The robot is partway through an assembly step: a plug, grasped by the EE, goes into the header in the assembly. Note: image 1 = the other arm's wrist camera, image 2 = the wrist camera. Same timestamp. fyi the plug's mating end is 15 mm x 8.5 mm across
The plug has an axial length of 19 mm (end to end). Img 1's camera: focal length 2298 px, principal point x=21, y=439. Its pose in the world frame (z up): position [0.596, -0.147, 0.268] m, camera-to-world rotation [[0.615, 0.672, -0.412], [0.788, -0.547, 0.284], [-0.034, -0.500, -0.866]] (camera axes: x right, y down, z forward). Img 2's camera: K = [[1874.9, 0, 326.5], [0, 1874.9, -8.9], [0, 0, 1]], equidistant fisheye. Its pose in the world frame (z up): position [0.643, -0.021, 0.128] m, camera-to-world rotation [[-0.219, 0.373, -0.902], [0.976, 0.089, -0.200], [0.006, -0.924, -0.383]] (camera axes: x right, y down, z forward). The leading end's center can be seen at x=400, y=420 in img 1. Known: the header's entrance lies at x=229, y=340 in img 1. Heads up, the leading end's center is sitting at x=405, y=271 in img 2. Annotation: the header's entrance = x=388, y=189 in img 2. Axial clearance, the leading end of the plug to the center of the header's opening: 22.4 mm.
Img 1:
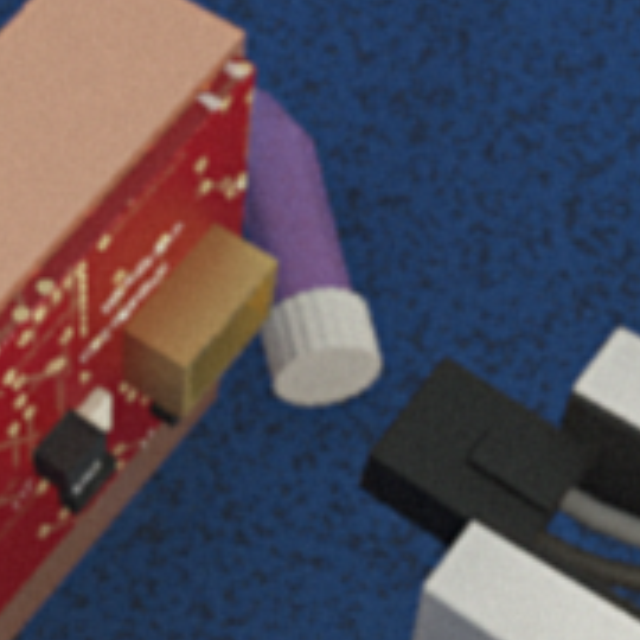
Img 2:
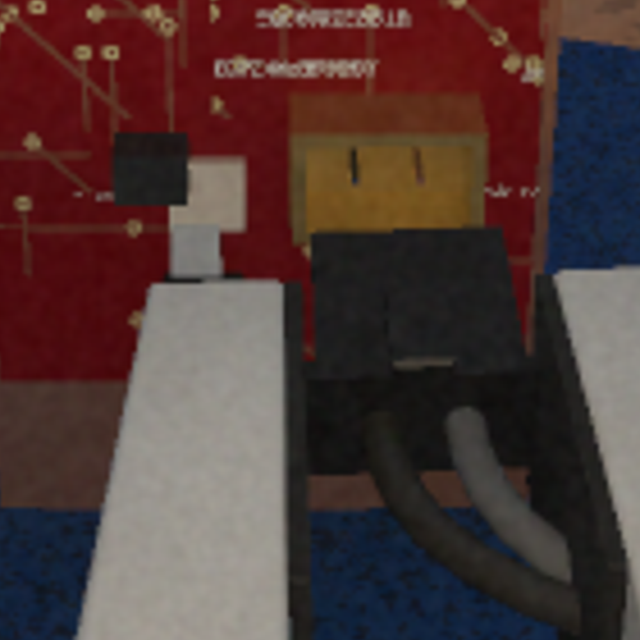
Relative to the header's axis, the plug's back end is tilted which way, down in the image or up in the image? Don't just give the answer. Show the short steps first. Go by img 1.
Leading end at x=400, y=420
10 mm back along its center line: x=478, y=471
If it were straight, that would be at x=479, y=468
The difference has a component of 3.1 px down in the image
At about 9.35 px/mm, that's 3.1 / 9.35 = 0.3 mm
Its back end leans asin(0.3 / 10) = 2° that way, so its leading end points up in the image
So: down
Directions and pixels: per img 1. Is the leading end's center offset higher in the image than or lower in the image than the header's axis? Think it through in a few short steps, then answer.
Leading end at x=400, y=420, header at x=229, y=340
Gap along the axis ≈ 22.4 mm
Pushed straight in, it lands at x=231, y=317
Its miss has a component of 20.8 px up in the image
Scale that way ≈ 8.89 px/mm
Offset = 20.8 / 8.89 = 2.3 mm
So: higher
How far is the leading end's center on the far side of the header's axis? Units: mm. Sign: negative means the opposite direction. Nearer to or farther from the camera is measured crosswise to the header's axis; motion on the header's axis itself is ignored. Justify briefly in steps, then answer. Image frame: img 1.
Img 1: leading end at x=400, y=420, header at x=229, y=340
Img 2: leading end at x=405, y=271, header at x=388, y=189
Let g be the gap along the axis, d the offset away from img 1's camera, and s the offset downward in img 1
s ≈ -2.3 mm
In img 1 it looks 20.3 mm out along the axis: 0.96 g + 0.28 d = 20.3
In img 2 it looks 6.6 mm out along the axis: 0.48 g + 0.81 d + 0.33 s = 6.6
Solving: g = 22.4 mm, d = -4.2 mm
So: -4.2
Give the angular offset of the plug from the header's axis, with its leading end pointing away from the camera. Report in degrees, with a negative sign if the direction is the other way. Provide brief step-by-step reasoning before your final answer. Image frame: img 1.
If it were straight, the plug would be seen about 78° from end-on
It's seen about 82° from end-on
Its back end leans 82 - 78 = 4° farther from the camera, so its leading end points closer to the camera
So: -4
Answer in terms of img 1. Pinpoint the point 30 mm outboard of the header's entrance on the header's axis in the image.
x=454, y=478
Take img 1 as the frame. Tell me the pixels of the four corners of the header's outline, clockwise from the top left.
x=270, y=274, x=266, y=316, x=189, y=406, x=191, y=366
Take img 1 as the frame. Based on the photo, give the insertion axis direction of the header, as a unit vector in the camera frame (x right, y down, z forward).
[-0.79, -0.52, 0.33]
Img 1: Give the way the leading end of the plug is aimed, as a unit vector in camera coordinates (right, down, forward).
[-0.79, -0.55, 0.27]
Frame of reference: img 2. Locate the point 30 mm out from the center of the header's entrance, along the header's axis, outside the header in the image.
x=410, y=374
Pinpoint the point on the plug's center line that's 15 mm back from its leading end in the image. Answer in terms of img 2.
x=418, y=389
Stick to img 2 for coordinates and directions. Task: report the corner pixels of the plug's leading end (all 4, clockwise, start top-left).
x=310, y=229, x=501, y=223, x=497, y=310, x=312, y=316
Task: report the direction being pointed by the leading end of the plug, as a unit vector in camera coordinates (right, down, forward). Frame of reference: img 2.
[-0.03, -0.45, 0.89]
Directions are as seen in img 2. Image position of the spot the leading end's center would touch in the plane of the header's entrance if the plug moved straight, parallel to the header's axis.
x=390, y=143
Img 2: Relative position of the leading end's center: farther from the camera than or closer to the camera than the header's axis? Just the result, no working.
closer
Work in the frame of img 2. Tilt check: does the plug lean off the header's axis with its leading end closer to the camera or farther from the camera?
closer
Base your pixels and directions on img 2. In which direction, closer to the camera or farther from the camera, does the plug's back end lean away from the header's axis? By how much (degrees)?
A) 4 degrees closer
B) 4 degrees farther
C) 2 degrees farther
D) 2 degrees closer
B
